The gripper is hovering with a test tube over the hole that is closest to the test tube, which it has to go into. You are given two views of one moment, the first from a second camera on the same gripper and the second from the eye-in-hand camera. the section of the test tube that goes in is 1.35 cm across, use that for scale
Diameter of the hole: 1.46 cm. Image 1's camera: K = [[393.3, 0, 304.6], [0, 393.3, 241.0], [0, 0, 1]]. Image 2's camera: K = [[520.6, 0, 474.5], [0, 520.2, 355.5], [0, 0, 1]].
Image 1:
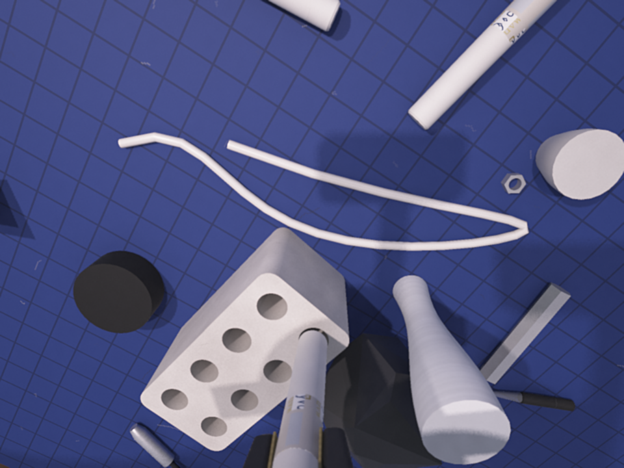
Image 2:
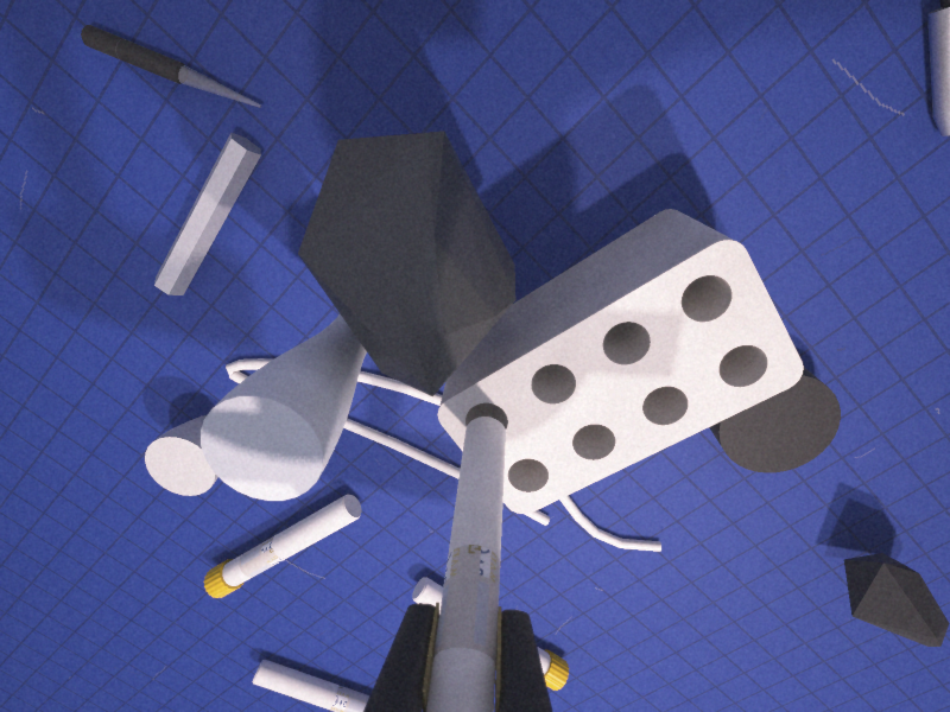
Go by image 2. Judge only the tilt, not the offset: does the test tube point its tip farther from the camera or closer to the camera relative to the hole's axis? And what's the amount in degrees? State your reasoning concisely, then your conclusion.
If it were straight, the test tube would be seen about 32° from end-on
It's seen about 42° from end-on
Its rear end leans 42 - 32 = 10° farther from the camera, so its tip points closer to the camera
Final answer: 10 degrees closer

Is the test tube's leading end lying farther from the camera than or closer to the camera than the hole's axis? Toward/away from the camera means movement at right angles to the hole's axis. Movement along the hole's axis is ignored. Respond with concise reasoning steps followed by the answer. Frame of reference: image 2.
Image 2: tip at [486, 430], hole at [486, 421]
Image 1: tip at [312, 342], hole at [313, 340]
Let g be the gap along the axis, d the offset away from image 2's camera, and s the offset to the right in image 2
s ≈ 0.1 mm
In image 2 it looks 2.9 mm out along the axis: 0.52 g + 0.86 d = 2.9
In image 1 it looks 1.1 mm out along the axis: 0.59 g - 0.79 d + 0.16 s = 1.1
Solving: g = 3.5 mm, d = 1.2 mm
Final answer: Farther

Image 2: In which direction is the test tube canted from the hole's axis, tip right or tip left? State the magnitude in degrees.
0 degrees
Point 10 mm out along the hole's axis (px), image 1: [312, 353]
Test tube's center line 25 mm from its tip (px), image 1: [309, 371]
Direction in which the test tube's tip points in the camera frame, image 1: [0.08, -0.22, 0.97]
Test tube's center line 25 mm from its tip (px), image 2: [480, 486]
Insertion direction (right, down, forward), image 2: [0.07, -0.41, 0.91]
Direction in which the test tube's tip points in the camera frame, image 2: [0.08, -0.55, 0.83]
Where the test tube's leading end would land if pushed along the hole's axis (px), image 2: [486, 424]
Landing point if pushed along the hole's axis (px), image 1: [313, 338]

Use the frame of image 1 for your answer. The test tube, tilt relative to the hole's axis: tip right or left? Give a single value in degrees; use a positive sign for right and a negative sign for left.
2
